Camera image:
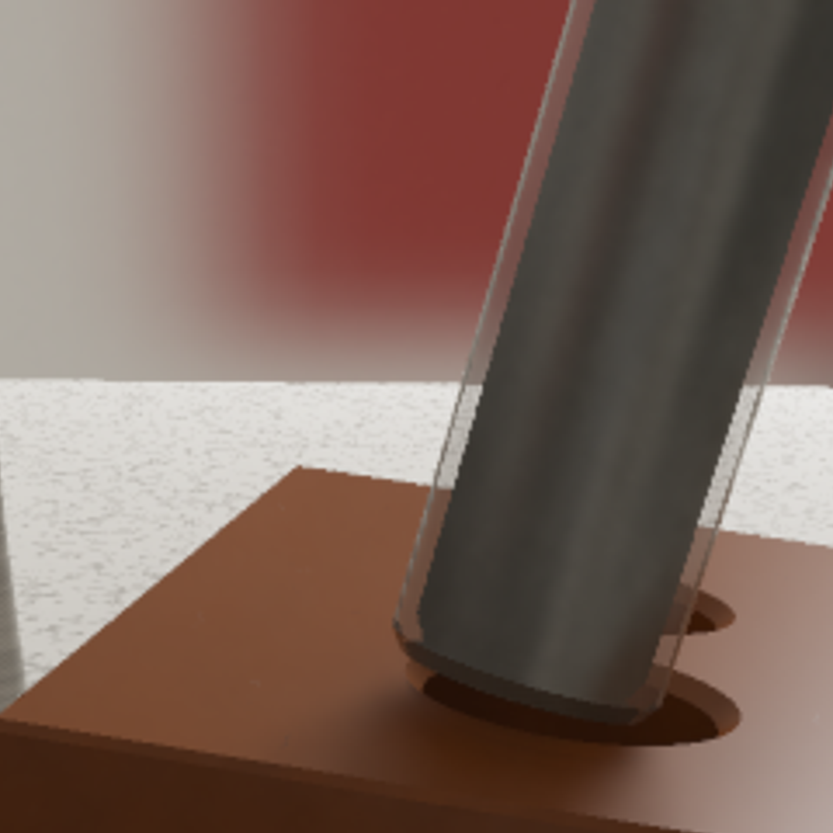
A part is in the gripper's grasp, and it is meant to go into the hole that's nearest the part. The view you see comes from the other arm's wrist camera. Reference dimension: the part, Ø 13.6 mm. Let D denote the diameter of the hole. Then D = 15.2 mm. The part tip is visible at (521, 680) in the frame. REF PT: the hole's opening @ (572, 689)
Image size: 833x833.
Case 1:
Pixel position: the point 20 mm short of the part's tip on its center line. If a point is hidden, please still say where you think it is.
(648, 269)
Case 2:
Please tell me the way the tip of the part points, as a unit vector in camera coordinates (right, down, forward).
[-0.28, 0.93, 0.25]
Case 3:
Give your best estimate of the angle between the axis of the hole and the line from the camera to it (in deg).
74°
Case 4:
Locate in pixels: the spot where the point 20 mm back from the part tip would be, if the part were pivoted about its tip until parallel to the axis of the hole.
(584, 255)
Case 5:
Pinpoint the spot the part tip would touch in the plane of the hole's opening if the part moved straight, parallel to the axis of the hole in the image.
(517, 704)
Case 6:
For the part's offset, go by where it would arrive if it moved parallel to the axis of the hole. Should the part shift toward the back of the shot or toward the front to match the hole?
Toward the back
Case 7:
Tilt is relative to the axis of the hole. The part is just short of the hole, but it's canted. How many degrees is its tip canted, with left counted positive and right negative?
+8°
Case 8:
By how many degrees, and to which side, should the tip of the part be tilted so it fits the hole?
8° to the right
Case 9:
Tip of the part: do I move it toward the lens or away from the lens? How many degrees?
Away from the lens, 6°
